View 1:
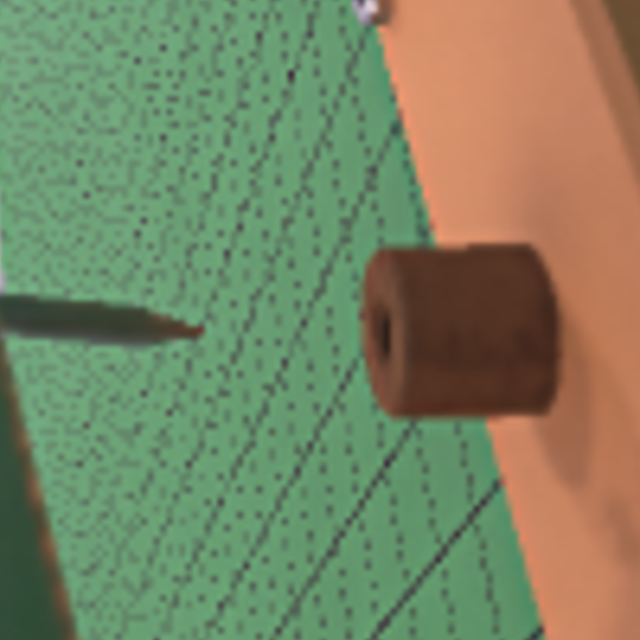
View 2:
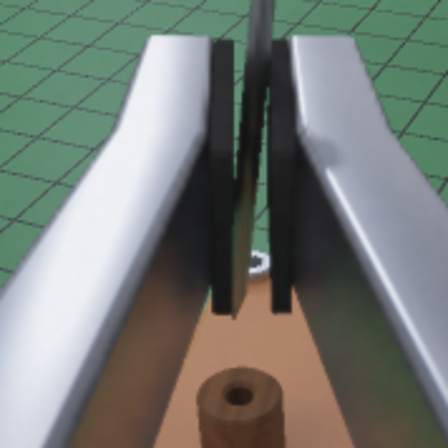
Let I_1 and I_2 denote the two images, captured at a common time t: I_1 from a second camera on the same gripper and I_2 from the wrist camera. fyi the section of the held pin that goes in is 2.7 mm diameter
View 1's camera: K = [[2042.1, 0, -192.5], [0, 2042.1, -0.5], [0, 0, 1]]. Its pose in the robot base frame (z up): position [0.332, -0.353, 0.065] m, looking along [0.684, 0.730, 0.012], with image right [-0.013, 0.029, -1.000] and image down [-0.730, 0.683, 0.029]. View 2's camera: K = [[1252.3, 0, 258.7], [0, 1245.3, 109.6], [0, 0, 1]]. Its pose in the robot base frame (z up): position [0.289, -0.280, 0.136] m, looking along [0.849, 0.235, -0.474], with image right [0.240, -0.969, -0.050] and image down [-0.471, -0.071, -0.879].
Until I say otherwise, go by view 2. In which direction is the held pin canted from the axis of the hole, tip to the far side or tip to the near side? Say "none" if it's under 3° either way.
none
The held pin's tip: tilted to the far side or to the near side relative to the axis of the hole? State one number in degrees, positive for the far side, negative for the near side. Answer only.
-1.3
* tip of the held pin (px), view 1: [202, 333]
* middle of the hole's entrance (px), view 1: [381, 333]
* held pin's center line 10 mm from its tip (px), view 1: [46, 318]
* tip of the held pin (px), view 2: [233, 319]
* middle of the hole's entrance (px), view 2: [239, 393]
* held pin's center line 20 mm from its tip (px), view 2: [246, 176]
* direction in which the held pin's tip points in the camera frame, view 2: [-0.08, 0.89, 0.44]
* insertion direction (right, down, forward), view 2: [0.05, 0.88, 0.47]
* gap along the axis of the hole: 11 mm
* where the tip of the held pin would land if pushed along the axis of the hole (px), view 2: [239, 390]
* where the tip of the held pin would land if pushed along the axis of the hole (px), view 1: [379, 328]
